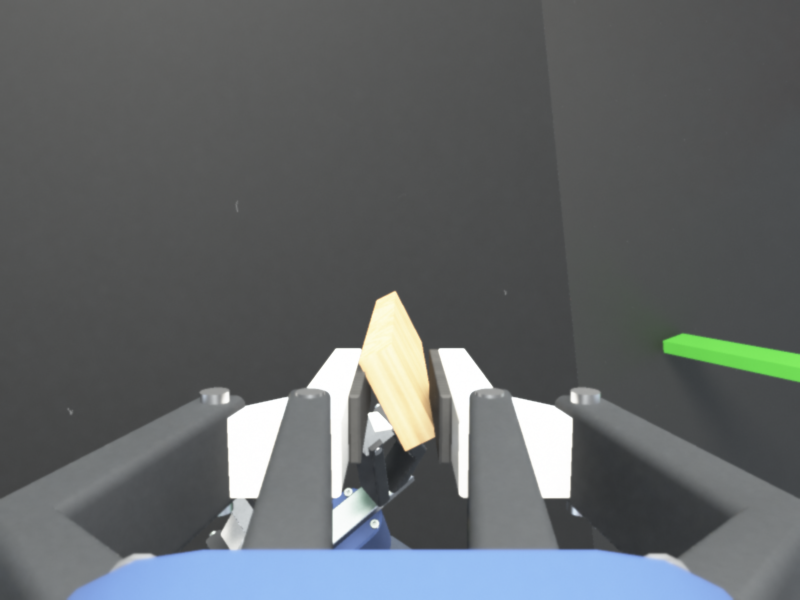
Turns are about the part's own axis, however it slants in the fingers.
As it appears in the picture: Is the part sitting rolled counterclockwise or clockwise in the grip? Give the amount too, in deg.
Counterclockwise, 27 deg

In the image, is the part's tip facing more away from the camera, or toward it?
Away

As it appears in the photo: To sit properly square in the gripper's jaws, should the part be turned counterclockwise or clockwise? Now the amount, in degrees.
Clockwise, 27 deg

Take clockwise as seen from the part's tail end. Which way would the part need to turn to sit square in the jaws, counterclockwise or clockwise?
Clockwise

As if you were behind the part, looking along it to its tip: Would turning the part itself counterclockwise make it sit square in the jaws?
No
